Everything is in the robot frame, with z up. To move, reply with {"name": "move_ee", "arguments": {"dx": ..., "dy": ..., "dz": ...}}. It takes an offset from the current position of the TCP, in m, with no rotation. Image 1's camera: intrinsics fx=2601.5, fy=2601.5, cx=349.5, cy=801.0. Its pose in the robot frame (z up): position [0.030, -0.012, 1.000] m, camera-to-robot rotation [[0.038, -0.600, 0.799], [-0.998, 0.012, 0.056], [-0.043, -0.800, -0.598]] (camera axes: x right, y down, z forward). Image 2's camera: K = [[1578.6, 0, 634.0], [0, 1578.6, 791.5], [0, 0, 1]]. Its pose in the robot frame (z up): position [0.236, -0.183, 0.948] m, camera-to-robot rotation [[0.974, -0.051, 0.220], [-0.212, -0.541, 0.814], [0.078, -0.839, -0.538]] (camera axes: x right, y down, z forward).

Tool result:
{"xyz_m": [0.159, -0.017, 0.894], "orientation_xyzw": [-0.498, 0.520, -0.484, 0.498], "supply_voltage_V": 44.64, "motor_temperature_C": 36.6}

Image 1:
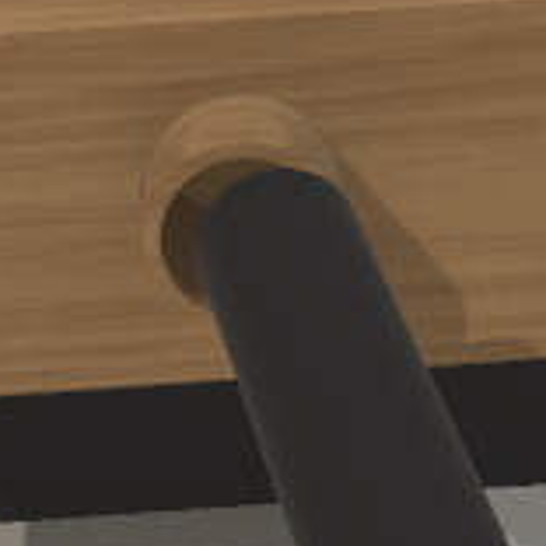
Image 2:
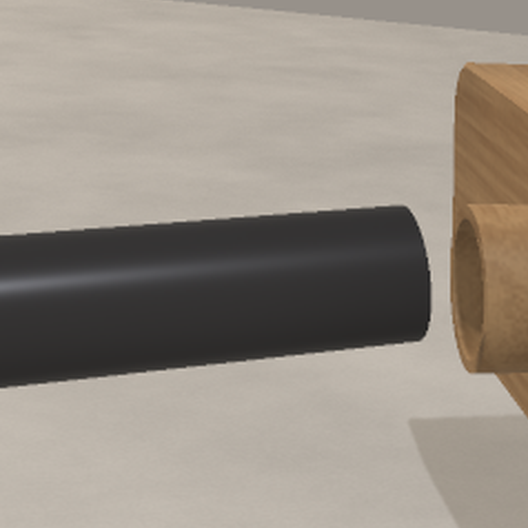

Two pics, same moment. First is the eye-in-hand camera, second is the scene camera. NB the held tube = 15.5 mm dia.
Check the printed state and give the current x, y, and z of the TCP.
[0.159, -0.017, 0.894]
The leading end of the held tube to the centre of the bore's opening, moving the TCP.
{"name": "move_ee", "arguments": {"dx": 0.007, "dy": 0.004, "dz": -0.003}}
